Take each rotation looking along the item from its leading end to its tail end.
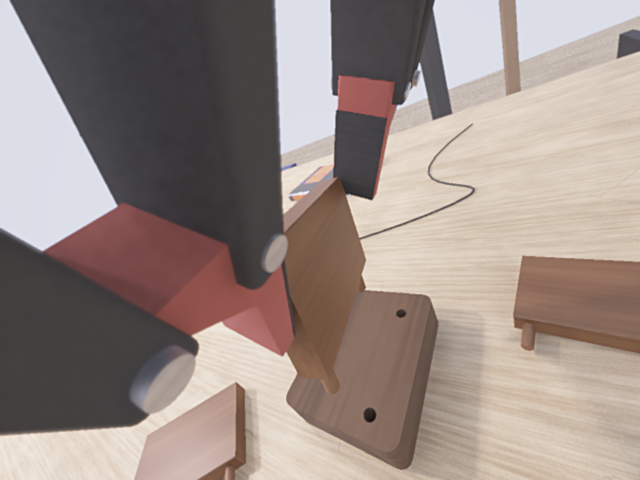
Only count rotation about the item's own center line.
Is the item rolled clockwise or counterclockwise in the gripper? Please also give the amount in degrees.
clockwise, 13.3°
